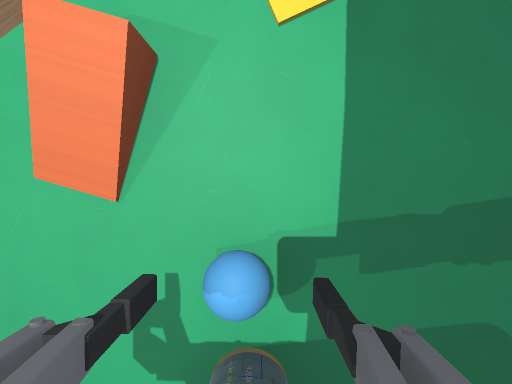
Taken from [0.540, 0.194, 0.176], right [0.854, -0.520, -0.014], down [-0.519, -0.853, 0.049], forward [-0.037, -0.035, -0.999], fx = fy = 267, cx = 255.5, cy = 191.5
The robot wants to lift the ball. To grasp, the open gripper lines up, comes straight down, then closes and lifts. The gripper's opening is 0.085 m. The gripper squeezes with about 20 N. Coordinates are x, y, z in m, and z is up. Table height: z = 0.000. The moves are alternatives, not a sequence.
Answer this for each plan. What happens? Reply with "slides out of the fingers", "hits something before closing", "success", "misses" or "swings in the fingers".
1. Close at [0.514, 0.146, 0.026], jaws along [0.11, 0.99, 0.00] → slides out of the fingers
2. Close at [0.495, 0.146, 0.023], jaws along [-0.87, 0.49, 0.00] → success
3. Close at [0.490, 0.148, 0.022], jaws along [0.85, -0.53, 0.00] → success
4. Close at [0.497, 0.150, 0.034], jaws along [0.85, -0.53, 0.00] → slides out of the fingers
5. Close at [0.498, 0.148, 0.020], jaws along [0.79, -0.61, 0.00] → success
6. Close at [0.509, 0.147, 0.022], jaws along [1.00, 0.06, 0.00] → success
